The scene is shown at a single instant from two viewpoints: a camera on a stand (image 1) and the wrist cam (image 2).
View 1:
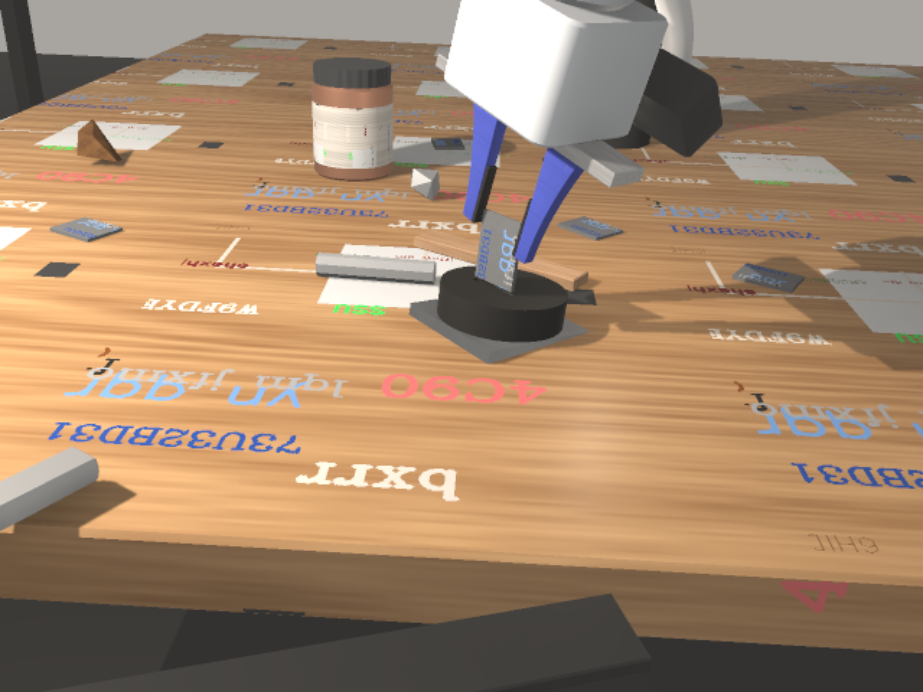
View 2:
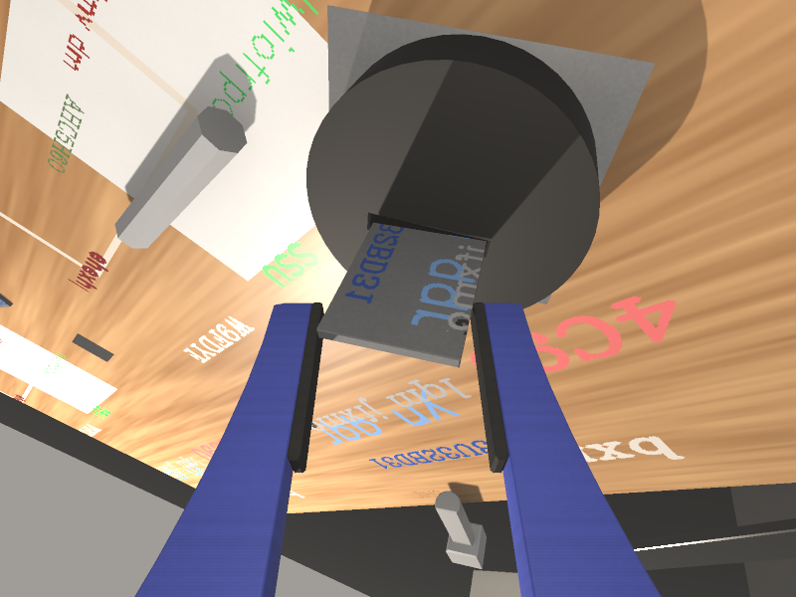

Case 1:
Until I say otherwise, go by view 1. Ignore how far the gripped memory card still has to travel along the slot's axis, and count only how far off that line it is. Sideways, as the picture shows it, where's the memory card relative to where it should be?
Too far right
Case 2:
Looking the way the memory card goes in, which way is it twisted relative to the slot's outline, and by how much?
Counterclockwise, 4.6°
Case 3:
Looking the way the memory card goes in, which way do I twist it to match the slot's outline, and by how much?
Clockwise, 4.6°
